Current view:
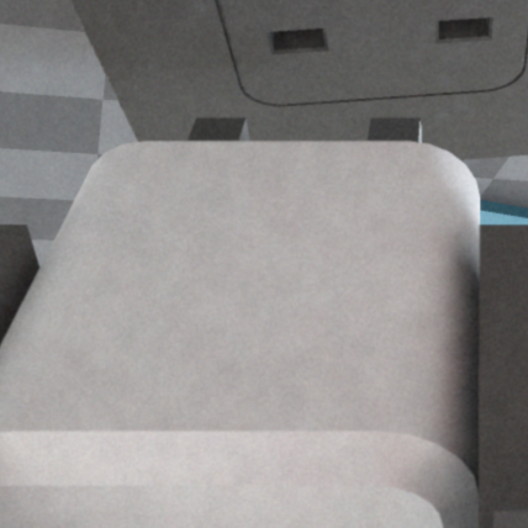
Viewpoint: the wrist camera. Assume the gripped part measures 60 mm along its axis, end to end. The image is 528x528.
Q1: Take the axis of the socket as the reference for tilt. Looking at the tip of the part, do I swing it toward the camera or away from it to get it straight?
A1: Toward
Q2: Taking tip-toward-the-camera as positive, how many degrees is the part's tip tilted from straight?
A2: -25 degrees
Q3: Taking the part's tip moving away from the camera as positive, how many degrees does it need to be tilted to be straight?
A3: -25°
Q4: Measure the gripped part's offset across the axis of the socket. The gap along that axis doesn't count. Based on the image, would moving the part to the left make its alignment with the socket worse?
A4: Yes
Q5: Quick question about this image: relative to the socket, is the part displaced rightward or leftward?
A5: It's displaced leftward.
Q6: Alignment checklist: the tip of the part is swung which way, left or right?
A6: right
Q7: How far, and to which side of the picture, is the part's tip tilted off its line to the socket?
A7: 8° to the right
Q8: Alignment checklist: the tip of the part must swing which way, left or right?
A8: left
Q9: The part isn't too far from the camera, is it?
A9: Yes, it is.
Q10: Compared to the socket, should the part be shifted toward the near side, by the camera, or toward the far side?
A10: Toward the near side, 2.4 mm.
